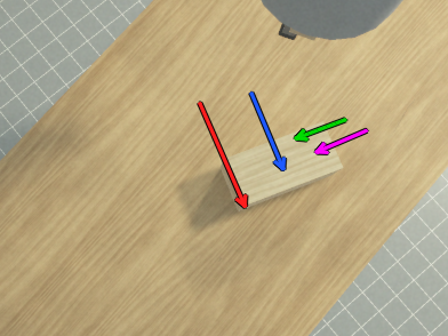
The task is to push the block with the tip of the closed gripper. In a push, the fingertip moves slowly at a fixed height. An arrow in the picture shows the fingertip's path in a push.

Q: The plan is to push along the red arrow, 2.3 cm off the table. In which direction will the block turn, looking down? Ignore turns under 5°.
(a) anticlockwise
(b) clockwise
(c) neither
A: a
